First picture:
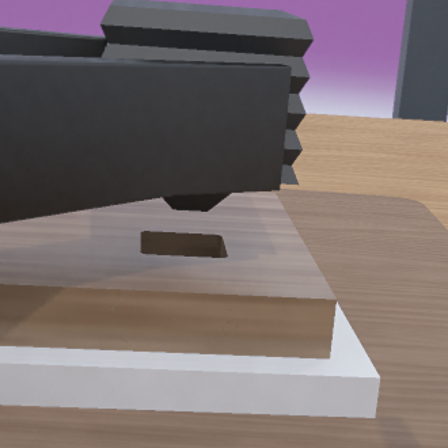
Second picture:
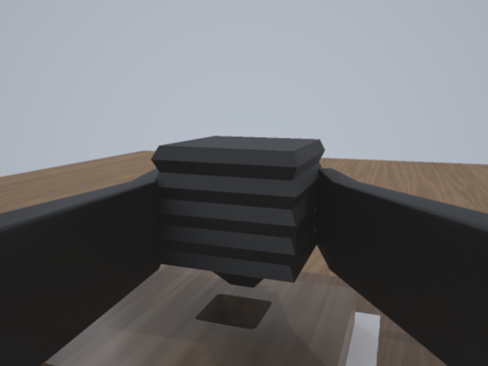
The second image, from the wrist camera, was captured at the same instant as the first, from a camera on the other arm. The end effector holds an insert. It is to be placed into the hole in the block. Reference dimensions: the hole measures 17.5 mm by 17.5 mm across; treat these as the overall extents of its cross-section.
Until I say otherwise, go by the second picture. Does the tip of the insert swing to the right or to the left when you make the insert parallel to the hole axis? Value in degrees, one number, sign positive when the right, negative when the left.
0

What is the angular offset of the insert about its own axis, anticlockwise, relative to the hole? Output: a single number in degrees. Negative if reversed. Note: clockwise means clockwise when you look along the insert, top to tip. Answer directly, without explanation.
0

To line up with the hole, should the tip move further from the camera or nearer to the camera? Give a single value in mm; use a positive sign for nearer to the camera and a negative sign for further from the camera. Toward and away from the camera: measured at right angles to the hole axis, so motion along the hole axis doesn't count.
-0.4

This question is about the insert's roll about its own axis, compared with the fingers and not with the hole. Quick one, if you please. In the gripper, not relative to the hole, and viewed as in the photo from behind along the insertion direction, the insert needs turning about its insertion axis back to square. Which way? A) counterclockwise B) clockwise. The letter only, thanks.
A
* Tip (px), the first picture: (189, 206)
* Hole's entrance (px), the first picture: (182, 244)
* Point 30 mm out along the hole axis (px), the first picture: (192, 97)
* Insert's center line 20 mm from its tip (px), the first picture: (196, 106)
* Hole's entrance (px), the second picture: (235, 310)
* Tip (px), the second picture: (245, 281)
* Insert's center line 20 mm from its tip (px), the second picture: (246, 211)
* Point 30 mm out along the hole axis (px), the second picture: (234, 206)
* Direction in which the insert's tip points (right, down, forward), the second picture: [-0.01, 0.98, 0.18]
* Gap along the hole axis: 8.7 mm
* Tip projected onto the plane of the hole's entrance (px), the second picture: (245, 310)
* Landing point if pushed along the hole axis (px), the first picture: (186, 248)

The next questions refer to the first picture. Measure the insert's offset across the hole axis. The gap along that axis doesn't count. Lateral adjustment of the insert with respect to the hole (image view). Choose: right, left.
Left

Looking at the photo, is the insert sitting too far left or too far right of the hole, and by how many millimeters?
Too far right, 0.9 mm
